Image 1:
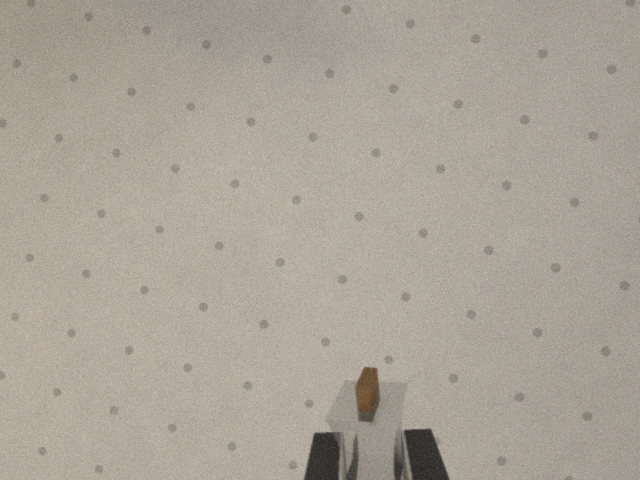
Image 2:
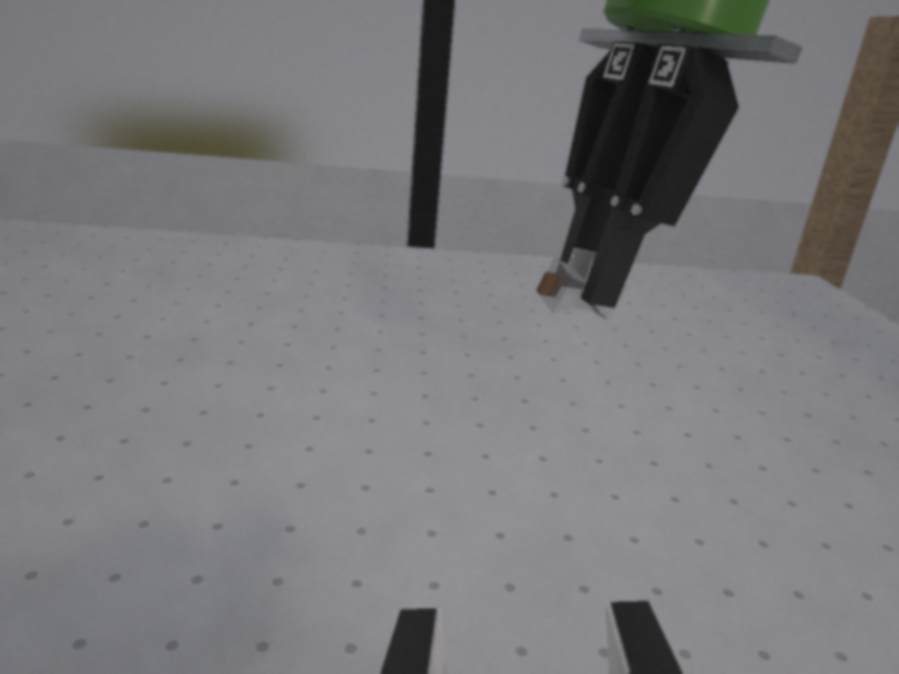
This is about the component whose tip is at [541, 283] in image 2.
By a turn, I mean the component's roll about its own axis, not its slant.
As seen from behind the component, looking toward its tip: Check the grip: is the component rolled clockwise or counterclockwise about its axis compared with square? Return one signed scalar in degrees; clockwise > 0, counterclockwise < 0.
-14
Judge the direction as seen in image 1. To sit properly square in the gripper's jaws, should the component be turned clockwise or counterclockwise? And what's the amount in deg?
counterclockwise, 14°
